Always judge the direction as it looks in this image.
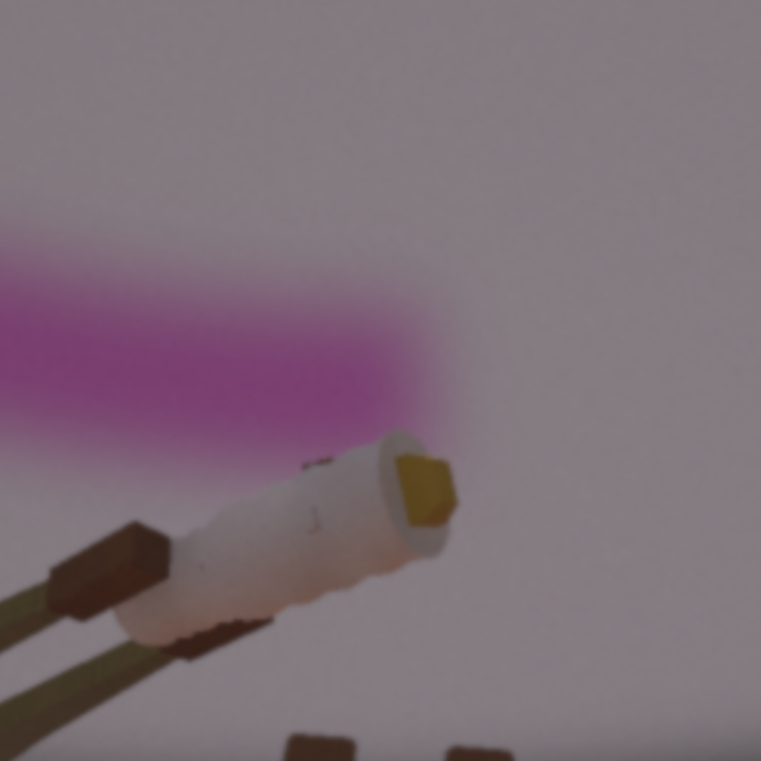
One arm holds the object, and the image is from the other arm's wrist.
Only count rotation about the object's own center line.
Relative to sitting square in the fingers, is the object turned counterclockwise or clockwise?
counterclockwise
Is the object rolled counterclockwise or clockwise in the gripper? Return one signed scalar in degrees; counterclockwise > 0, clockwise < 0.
20
